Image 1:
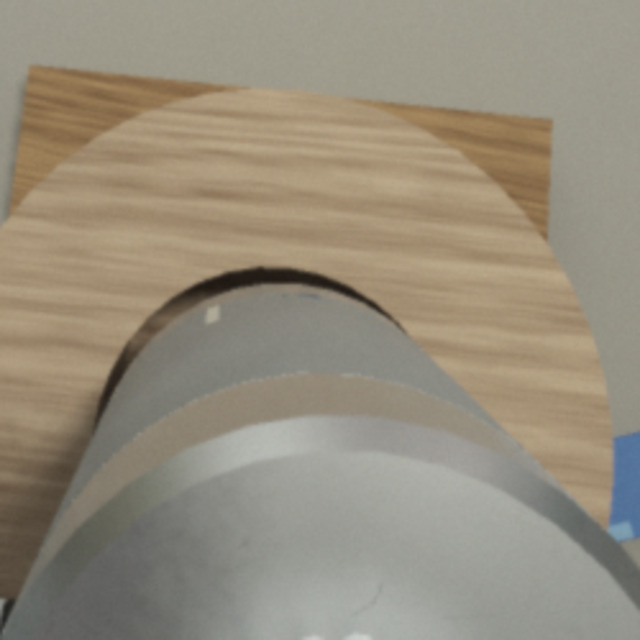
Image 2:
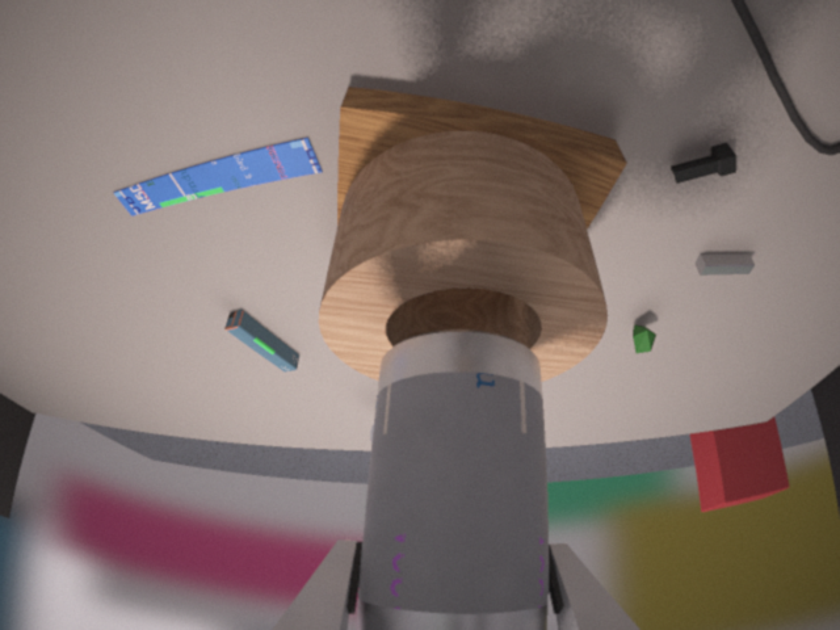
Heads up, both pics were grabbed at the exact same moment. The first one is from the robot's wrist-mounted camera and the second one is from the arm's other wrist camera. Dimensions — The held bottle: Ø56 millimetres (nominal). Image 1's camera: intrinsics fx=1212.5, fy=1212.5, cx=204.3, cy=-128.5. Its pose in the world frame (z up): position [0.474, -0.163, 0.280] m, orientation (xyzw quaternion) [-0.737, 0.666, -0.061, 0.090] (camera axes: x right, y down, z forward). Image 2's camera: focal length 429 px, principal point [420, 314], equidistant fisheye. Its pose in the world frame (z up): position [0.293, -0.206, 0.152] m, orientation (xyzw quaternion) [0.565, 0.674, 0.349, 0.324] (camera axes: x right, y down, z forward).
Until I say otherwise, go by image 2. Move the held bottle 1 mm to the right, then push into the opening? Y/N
Yes. It's already straight, so go ahead.
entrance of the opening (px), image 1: [272, 457]
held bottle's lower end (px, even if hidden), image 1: [283, 481]
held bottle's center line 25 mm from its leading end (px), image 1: [292, 532]
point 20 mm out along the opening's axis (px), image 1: [275, 493]
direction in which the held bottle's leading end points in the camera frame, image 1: [0.02, 0.23, 0.97]
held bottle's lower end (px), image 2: [460, 367]
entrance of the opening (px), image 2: [463, 334]
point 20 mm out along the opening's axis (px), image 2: [464, 384]
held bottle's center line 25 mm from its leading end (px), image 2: [459, 435]
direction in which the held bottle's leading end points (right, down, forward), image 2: [0.06, -0.84, 0.54]
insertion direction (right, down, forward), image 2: [0.04, -0.84, 0.55]
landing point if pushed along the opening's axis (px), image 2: [460, 334]
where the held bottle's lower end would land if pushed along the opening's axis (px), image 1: [280, 457]
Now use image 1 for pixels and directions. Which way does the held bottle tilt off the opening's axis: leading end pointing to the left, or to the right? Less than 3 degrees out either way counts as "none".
none
